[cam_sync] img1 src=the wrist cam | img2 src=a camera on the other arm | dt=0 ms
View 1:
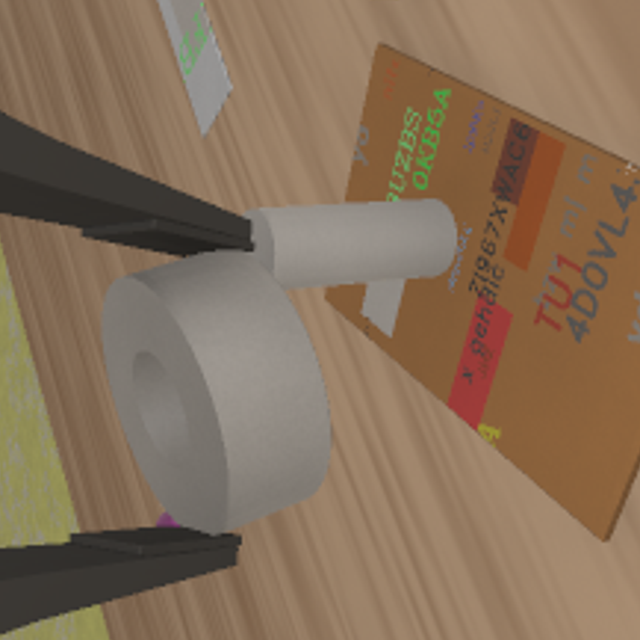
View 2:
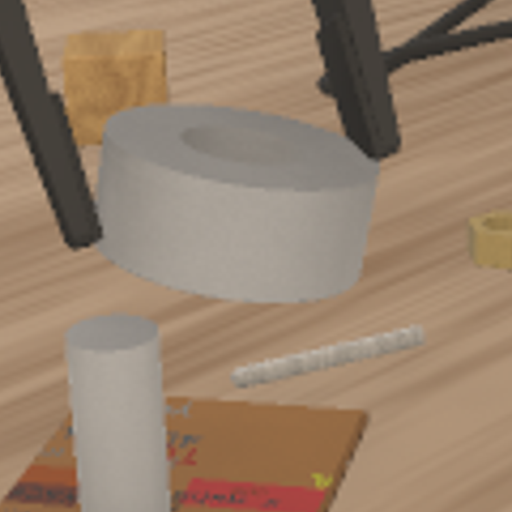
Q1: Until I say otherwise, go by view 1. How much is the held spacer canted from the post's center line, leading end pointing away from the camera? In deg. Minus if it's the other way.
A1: -1
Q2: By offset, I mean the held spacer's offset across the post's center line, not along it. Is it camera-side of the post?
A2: Yes.
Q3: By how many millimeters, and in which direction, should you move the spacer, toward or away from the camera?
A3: 9.9 mm away from the camera
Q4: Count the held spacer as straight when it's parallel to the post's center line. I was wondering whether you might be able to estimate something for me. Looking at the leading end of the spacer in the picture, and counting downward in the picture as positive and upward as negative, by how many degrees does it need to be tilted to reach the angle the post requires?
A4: +11°
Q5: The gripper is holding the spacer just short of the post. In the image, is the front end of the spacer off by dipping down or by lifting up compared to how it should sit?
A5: up
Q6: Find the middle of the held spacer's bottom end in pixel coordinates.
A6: x=257, y=375
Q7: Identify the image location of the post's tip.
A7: x=254, y=250
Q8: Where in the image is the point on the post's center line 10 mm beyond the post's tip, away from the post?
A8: x=204, y=254
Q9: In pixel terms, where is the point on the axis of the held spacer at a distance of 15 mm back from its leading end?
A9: x=179, y=403
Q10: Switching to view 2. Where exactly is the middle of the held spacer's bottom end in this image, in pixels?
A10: x=226, y=252
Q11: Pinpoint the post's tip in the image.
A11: x=112, y=332
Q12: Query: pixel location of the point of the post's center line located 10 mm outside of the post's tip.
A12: x=107, y=273
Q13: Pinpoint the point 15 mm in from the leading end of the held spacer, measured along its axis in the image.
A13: x=239, y=165
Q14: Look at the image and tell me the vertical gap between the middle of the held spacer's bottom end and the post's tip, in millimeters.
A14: 7.1 mm
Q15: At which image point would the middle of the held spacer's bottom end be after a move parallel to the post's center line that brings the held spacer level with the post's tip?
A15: x=228, y=292
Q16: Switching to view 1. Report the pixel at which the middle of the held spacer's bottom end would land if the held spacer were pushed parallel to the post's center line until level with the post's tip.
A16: x=293, y=371
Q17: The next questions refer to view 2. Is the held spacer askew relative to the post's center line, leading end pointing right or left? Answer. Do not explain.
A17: left
